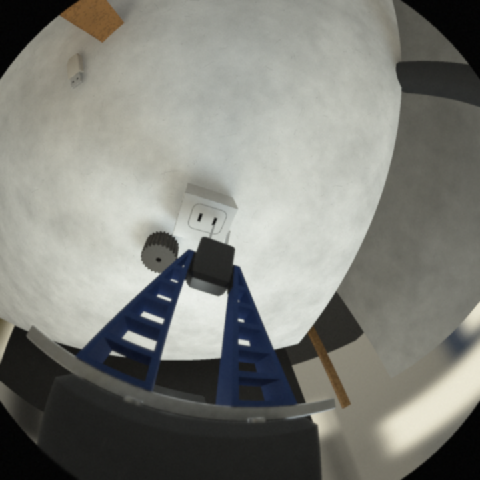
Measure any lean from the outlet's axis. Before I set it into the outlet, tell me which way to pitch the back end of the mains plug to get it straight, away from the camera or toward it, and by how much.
Toward the camera by 8°

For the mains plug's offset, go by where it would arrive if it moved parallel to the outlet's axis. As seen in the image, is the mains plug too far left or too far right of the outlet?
Too far right

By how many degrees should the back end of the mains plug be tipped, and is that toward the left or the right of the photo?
17°, toward the right.

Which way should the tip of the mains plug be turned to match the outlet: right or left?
Left

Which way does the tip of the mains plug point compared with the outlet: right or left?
Right

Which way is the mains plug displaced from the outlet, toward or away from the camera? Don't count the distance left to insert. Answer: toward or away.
away

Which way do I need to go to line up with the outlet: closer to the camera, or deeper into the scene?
Closer to the camera.
